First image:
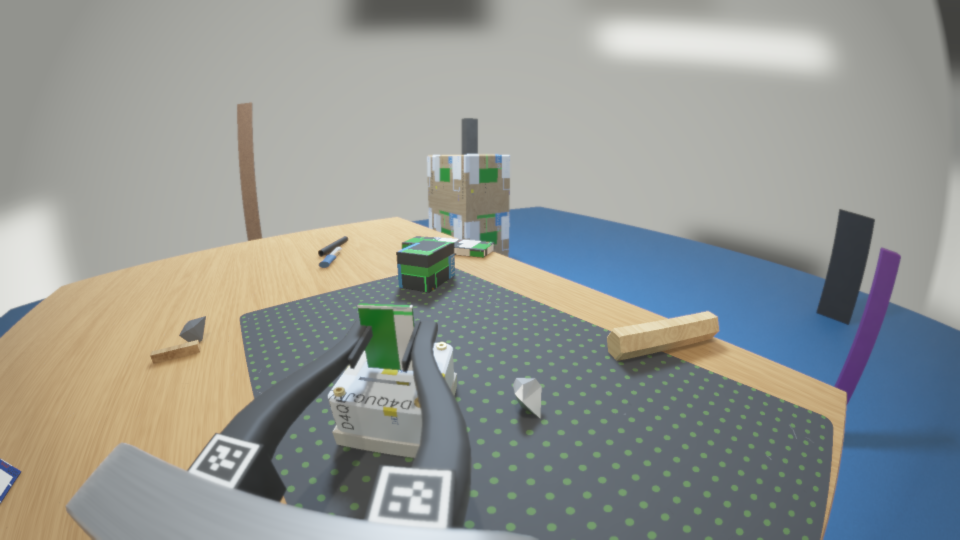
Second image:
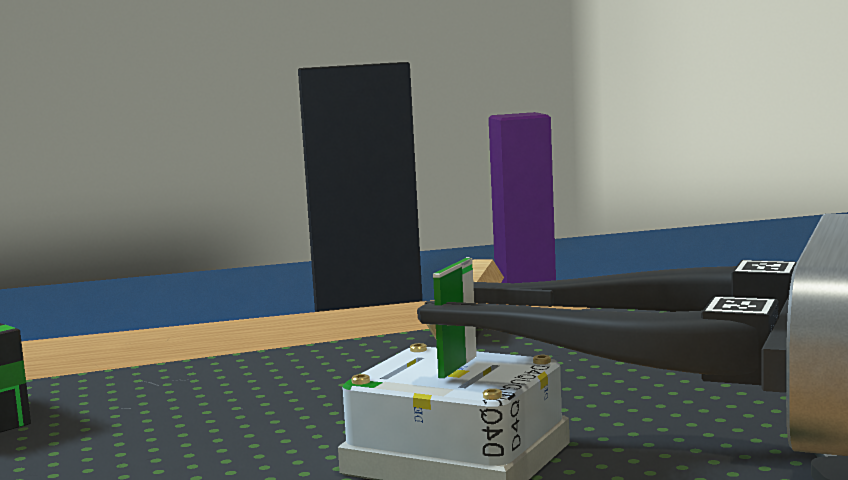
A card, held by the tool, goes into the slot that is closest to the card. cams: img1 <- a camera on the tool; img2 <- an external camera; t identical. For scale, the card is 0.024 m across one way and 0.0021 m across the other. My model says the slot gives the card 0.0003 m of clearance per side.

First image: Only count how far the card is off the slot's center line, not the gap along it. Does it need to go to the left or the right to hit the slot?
left

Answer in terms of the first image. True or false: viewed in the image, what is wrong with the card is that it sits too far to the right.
True

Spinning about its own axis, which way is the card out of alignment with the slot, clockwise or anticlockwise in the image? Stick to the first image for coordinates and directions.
It's out anticlockwise.

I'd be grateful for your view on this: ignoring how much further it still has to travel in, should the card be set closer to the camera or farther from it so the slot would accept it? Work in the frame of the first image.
closer

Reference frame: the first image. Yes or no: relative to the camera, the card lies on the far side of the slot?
Yes

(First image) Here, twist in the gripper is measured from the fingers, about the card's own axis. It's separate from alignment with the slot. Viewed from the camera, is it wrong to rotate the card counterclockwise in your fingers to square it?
No
